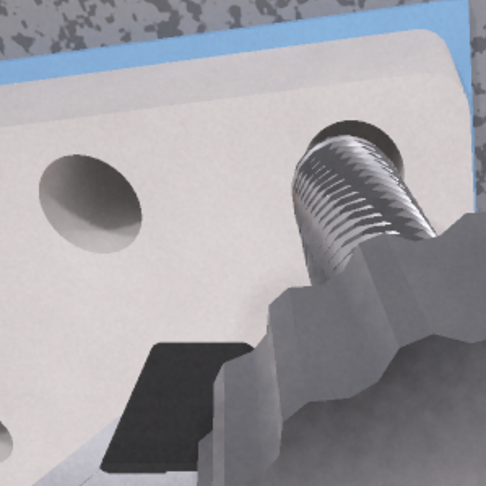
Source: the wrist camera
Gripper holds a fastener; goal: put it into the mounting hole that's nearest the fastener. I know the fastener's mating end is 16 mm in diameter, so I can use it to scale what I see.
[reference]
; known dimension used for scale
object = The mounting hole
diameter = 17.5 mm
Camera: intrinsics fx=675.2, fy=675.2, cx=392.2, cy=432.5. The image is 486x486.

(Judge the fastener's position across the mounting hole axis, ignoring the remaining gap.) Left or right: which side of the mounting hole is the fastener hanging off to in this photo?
left

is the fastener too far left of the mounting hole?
yes

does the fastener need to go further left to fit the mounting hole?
no

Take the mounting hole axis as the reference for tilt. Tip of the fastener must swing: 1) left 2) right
2

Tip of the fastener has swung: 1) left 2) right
1

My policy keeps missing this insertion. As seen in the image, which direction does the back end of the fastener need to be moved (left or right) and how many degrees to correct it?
Left, 11.1 degrees

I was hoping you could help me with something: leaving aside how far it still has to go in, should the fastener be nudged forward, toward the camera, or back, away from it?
back
